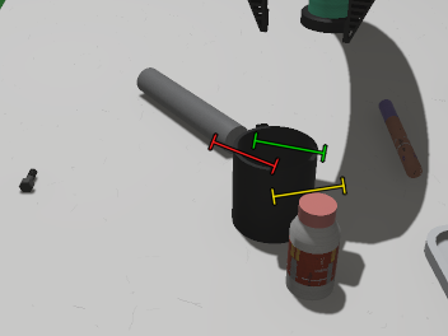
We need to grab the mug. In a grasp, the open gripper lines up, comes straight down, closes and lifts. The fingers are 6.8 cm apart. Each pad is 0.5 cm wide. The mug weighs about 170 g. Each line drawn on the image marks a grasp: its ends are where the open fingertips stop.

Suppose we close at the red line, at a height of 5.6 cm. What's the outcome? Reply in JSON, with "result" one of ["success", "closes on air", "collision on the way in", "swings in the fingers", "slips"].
{"result": "success"}
